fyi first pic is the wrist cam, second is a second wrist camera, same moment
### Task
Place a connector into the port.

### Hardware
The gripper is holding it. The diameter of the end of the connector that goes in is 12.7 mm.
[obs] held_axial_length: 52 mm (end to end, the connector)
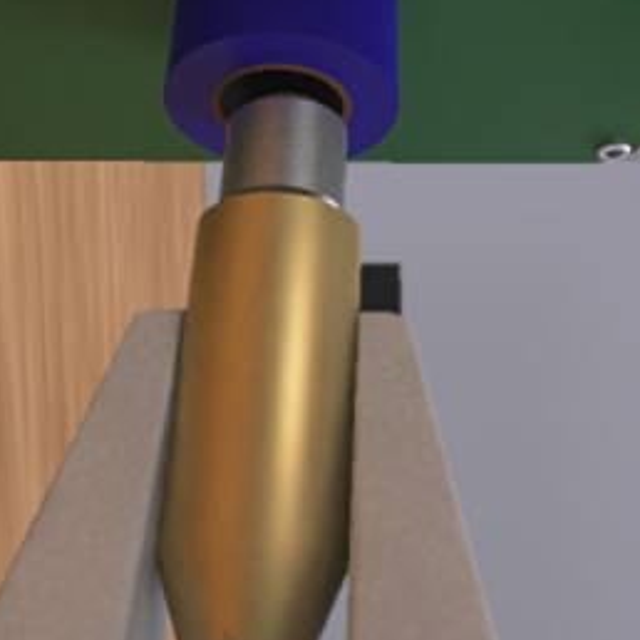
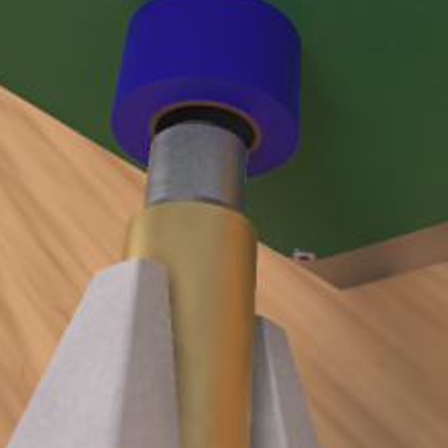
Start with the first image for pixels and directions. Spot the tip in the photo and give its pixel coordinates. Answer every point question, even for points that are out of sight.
(288, 116)
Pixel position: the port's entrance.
(281, 106)
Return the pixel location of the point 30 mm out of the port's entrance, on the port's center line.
(262, 374)
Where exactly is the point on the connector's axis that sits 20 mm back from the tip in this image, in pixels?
(275, 288)
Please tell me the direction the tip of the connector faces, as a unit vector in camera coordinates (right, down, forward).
[0.02, -0.81, 0.58]
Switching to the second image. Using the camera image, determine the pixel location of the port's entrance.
(205, 133)
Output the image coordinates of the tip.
(200, 139)
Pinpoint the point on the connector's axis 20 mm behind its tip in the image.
(188, 278)
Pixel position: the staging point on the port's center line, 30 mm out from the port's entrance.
(182, 351)
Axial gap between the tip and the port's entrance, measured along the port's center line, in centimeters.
0.13 cm
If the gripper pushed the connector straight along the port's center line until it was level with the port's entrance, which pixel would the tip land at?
(201, 130)
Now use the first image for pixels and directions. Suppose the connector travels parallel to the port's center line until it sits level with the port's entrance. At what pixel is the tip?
(289, 106)
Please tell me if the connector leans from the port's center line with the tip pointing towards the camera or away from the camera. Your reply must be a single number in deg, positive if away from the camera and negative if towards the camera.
-1
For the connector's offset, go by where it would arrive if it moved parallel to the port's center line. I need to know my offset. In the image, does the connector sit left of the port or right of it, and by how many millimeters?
Right of it, 0.8 mm
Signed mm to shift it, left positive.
0.8 mm
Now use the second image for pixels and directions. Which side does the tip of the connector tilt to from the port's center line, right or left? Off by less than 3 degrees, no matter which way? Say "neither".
neither
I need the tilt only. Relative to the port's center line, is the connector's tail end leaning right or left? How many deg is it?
right, 1 degree
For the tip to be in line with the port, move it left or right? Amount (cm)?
right, 0.06 cm
